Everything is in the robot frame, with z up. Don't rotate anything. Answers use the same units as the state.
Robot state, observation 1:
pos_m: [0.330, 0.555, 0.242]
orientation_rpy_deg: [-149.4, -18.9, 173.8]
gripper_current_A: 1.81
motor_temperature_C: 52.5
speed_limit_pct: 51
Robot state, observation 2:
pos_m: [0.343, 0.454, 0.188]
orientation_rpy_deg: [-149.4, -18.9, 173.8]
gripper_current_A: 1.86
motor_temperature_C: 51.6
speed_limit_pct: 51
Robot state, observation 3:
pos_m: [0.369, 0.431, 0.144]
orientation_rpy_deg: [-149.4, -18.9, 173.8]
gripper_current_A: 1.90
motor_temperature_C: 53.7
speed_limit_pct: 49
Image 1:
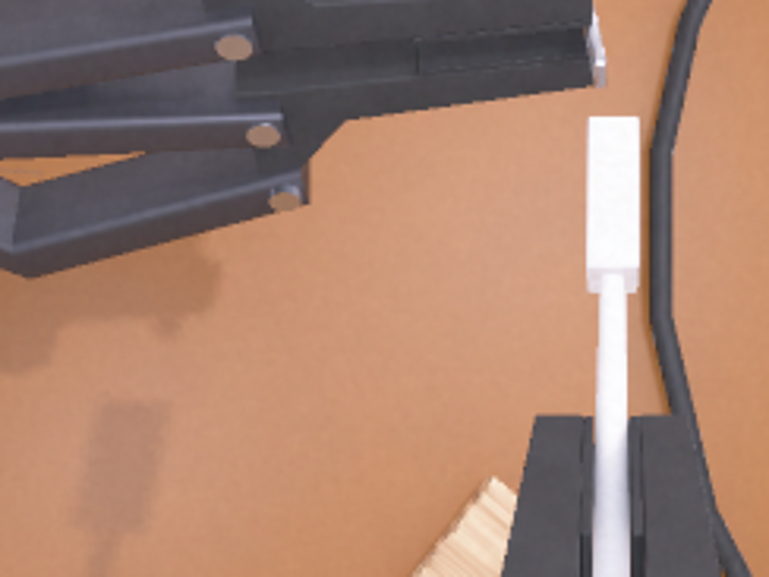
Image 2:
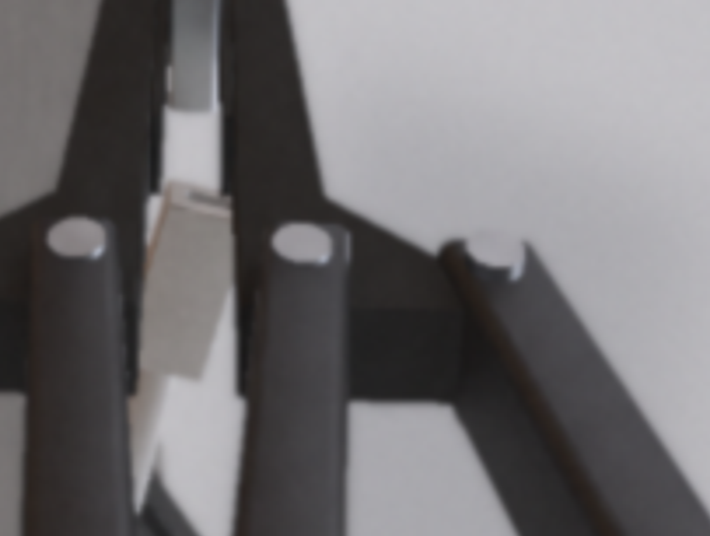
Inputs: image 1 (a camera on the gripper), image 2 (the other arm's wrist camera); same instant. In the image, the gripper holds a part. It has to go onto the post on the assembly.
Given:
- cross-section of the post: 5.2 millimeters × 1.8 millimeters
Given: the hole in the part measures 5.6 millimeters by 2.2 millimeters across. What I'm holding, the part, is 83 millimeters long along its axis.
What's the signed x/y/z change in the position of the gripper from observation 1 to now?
[0.039, -0.124, -0.098]
